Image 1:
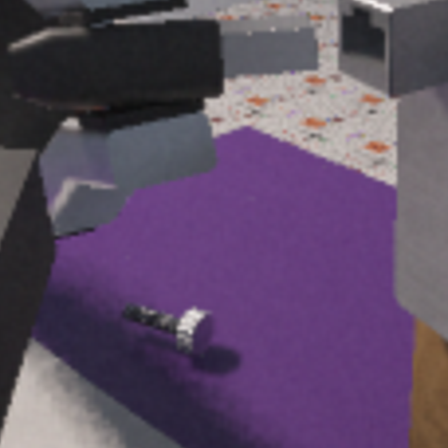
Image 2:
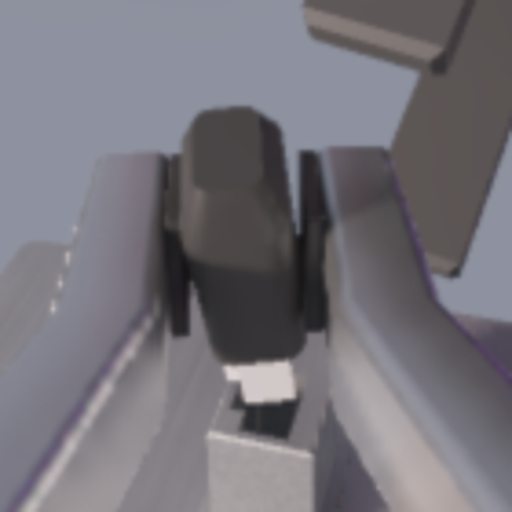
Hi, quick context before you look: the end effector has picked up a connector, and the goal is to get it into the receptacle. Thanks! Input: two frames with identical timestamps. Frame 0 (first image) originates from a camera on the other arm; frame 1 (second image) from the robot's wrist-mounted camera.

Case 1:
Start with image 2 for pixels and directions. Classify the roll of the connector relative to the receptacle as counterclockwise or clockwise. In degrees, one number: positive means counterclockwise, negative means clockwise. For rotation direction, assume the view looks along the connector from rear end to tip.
17
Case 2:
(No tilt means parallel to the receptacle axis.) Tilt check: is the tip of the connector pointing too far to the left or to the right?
right
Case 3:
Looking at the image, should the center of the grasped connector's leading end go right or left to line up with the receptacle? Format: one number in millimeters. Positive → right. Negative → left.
0.7
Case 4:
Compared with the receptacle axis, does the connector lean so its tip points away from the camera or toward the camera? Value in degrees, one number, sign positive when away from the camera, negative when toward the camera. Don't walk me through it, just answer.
18
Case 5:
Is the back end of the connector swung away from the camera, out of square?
No
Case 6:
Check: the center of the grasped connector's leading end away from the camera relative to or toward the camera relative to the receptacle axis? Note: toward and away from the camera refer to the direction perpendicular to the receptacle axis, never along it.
Toward
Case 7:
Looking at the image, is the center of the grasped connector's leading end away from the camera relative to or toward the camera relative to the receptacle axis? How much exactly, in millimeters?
Toward, 1.4 mm
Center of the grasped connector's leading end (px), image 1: (310,48)
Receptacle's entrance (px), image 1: (362,42)
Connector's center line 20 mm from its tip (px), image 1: (183,58)
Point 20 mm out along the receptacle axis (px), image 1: (253,66)
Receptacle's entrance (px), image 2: (274,402)
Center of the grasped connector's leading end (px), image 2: (268,360)
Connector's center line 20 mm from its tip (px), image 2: (252,279)
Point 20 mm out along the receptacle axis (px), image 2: (272,289)
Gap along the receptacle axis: 9.0 mm
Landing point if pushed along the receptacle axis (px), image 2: (269,410)
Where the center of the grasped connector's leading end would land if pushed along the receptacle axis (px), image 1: (356,37)
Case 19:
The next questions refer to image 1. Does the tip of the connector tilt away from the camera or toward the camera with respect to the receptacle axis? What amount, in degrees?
Toward, 17°
